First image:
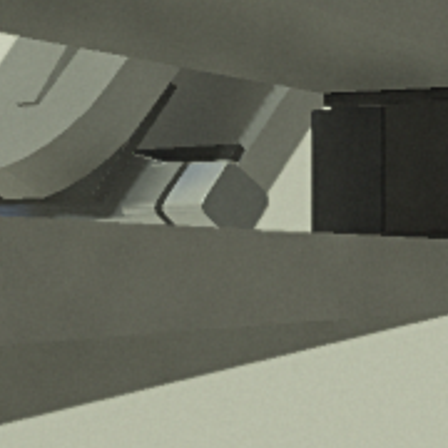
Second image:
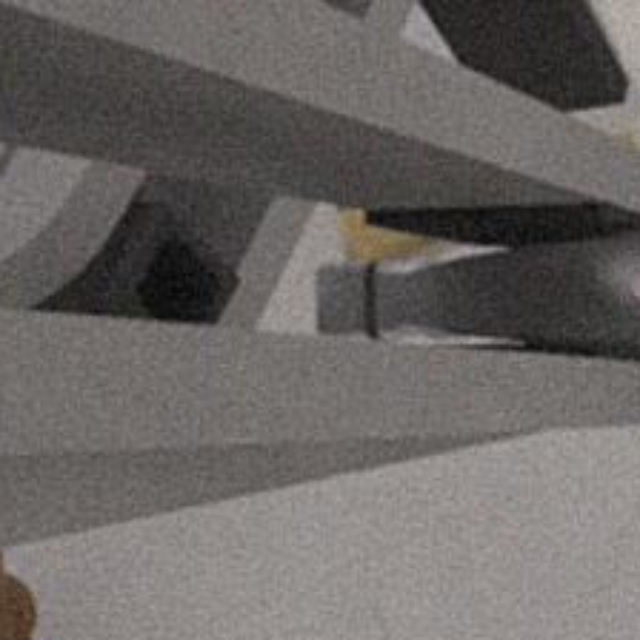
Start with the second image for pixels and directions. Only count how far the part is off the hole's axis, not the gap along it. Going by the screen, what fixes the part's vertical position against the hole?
Bring it higher
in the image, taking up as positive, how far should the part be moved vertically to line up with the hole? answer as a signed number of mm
+1.5 mm
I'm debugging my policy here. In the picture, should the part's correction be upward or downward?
Upward
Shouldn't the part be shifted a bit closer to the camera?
Yes
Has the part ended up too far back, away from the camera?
Yes
